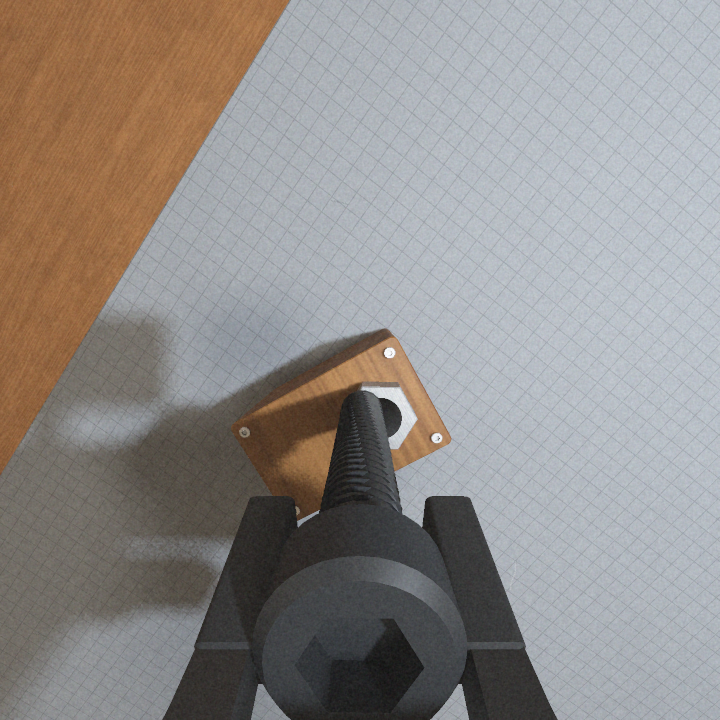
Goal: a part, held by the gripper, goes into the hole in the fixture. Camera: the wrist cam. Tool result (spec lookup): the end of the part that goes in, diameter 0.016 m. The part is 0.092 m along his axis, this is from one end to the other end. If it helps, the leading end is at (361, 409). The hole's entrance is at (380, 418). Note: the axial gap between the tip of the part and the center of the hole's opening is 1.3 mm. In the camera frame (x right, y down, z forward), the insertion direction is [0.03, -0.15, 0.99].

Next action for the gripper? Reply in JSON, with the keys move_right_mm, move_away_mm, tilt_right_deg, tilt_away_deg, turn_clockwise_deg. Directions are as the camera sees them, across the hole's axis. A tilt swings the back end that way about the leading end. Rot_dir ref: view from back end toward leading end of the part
{"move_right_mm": 7.1, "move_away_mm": 4.3, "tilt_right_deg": -1, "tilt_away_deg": -1, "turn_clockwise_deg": 0}

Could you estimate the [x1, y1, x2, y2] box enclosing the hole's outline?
[358, 397, 401, 439]

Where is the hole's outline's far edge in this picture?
(380, 439)

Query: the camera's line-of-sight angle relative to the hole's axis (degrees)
19

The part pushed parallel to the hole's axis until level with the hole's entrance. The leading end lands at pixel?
(361, 408)
